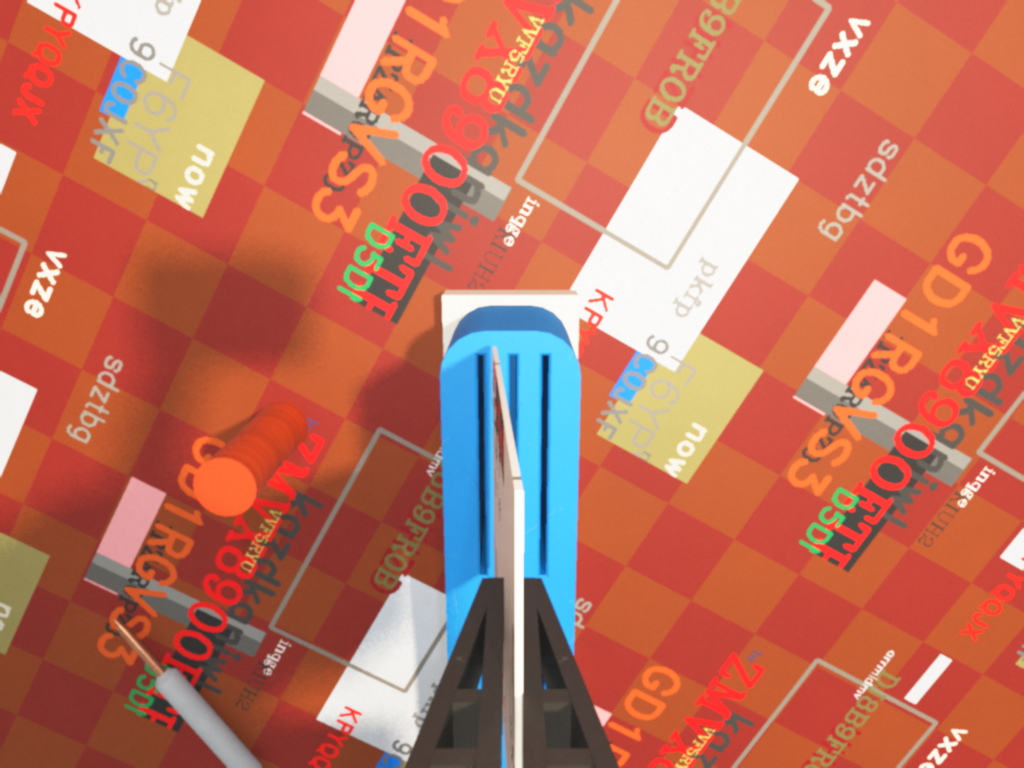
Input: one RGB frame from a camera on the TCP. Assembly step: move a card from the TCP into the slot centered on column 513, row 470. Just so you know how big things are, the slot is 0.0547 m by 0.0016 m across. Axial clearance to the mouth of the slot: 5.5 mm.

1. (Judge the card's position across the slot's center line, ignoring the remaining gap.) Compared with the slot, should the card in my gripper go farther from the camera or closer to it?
It should go farther from the camera.

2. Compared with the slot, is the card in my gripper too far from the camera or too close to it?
It's too close to the camera.

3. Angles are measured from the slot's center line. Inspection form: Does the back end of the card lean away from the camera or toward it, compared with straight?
The back end leans 2° toward the camera.

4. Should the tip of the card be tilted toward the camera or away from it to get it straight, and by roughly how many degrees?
Toward the camera, 2°

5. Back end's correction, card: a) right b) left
b

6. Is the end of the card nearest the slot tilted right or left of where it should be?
left

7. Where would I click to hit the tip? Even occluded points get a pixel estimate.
(495, 465)

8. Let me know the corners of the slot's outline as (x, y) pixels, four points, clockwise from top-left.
(509, 358), (516, 358), (516, 573), (509, 573)

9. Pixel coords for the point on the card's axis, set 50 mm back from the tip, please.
(504, 568)

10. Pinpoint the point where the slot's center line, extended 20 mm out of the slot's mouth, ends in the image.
(513, 506)

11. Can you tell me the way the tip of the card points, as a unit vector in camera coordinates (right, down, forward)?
[-0.05, -0.23, 0.97]

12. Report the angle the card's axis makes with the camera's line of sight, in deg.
19°

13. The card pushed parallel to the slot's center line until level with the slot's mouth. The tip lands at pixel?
(495, 456)

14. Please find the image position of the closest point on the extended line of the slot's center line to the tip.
(513, 479)
